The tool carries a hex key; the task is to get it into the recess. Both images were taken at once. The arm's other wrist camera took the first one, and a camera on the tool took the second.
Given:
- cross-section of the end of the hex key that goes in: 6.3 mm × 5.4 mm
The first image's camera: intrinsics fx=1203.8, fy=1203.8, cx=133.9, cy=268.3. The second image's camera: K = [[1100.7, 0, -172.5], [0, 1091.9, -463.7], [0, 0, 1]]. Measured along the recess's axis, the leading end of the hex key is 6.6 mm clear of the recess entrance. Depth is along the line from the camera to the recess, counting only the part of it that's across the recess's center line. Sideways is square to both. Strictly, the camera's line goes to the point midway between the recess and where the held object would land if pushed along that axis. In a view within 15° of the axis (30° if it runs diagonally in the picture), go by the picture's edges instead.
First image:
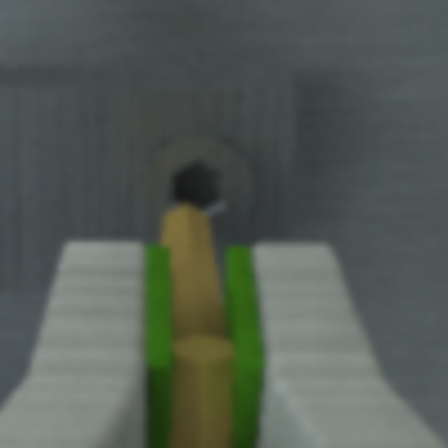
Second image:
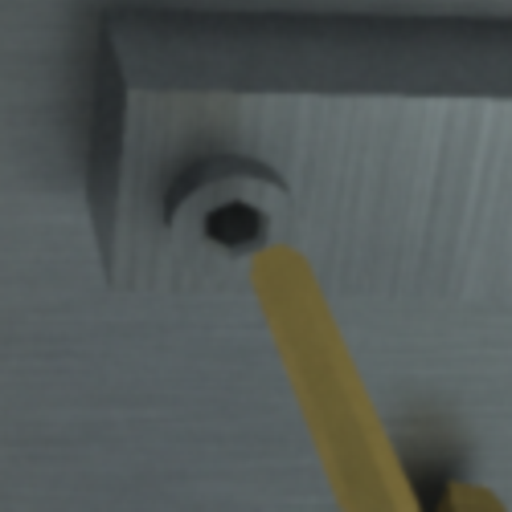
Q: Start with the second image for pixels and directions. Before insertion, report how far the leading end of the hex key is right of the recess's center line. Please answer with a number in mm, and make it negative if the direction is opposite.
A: 3
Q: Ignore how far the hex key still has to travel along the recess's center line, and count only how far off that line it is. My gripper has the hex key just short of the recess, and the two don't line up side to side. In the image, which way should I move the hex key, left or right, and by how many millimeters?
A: Left, 3 mm
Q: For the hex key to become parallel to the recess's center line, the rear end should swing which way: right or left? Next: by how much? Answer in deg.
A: 0°
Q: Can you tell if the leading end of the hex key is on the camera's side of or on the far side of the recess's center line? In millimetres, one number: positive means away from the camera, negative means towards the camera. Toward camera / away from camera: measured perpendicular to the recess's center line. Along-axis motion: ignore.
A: -2
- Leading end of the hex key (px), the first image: (185, 226)
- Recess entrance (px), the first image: (197, 190)
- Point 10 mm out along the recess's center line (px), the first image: (201, 215)
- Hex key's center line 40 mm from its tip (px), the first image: (199, 361)
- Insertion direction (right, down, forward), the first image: [0.01, -0.35, 0.94]
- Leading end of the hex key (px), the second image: (276, 263)
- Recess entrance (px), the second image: (235, 229)
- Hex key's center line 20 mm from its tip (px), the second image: (361, 467)
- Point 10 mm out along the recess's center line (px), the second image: (268, 312)
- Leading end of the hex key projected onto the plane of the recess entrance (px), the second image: (253, 211)
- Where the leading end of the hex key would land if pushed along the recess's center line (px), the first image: (183, 210)
